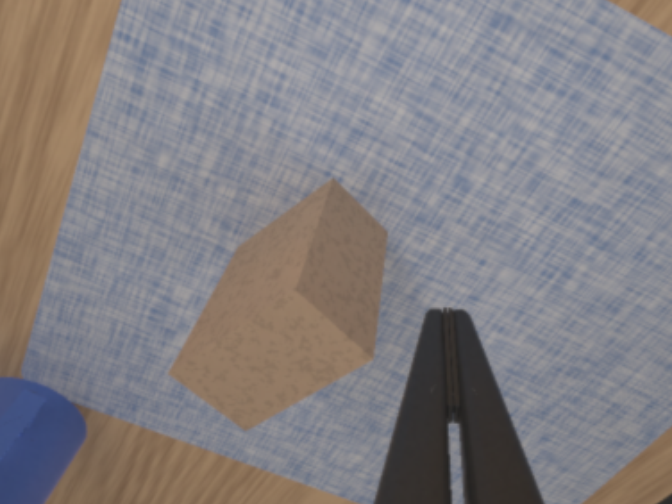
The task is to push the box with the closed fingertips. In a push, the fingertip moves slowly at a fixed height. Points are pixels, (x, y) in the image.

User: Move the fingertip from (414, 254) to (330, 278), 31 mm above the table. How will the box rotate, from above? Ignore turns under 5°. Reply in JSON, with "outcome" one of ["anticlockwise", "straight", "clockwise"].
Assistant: {"outcome": "straight"}
